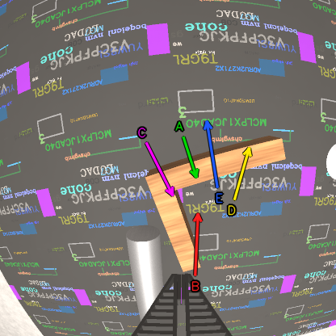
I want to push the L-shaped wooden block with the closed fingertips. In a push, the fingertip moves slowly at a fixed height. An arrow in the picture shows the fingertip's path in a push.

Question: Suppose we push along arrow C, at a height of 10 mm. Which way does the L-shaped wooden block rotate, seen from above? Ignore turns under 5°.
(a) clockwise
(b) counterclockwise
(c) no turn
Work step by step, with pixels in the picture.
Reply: The push goes from (146, 143) to (172, 194).
In the picture, it goes mostly down.
The center of mass is at (199, 191).
The push's line passes left of the center of mass.
Pushing down, left of the center of mass, turns it counterclockwise.
Answer: b
